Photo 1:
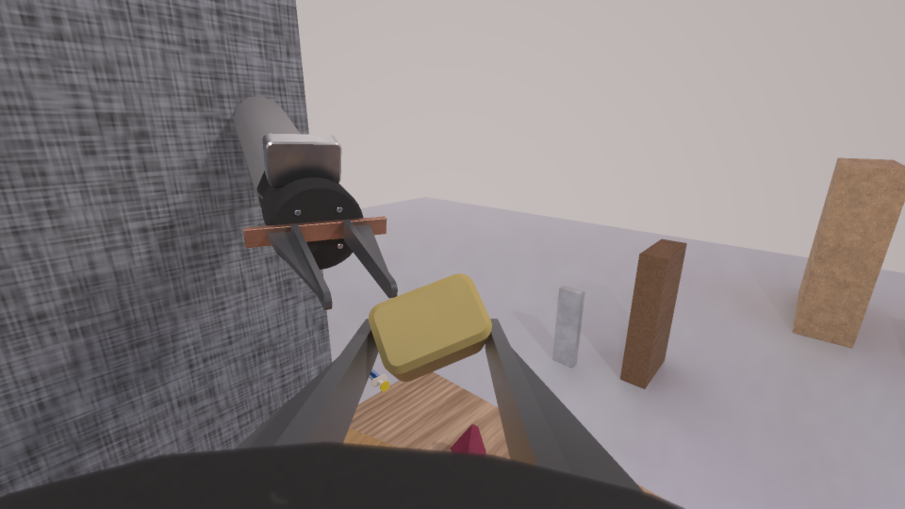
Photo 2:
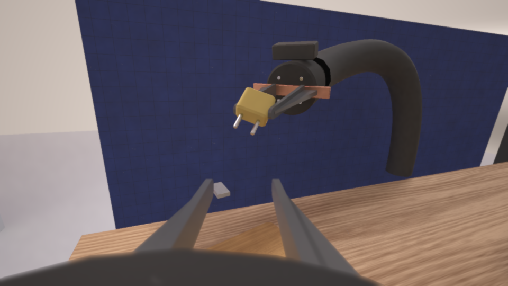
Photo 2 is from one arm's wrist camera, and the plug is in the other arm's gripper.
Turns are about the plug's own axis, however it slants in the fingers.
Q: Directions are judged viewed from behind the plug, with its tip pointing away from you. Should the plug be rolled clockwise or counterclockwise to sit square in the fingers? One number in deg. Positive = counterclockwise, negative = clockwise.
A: -22.1
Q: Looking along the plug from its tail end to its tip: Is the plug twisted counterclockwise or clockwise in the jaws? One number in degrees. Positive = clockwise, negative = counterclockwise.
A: -22.1
